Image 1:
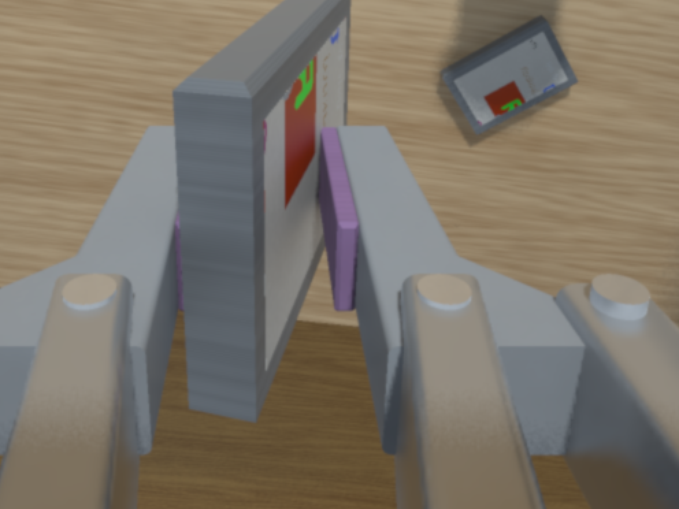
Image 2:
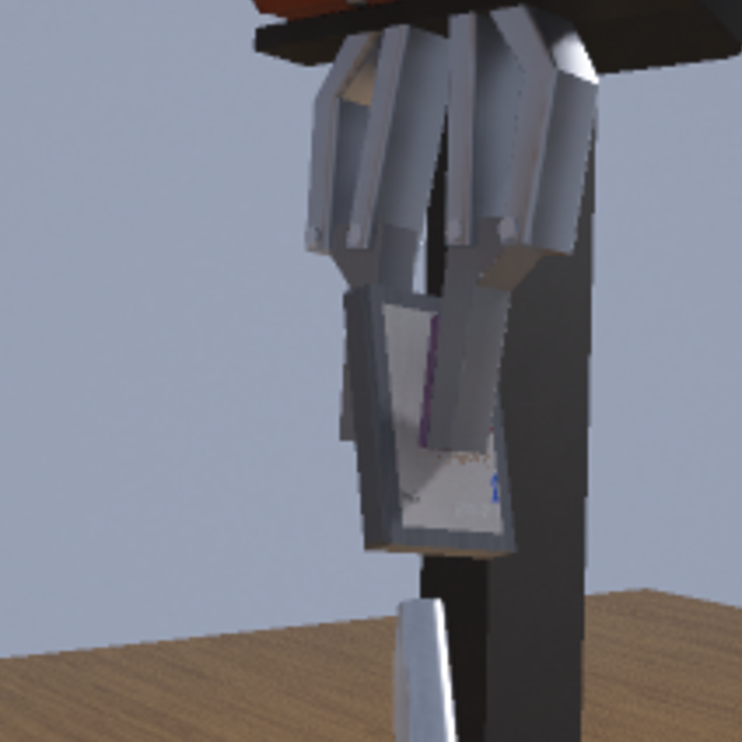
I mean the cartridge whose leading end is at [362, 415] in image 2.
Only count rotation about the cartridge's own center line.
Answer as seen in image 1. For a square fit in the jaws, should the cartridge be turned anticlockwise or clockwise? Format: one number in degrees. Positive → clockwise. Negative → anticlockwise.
-16
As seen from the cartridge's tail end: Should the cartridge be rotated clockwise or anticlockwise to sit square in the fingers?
Anticlockwise
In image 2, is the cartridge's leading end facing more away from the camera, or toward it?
Toward
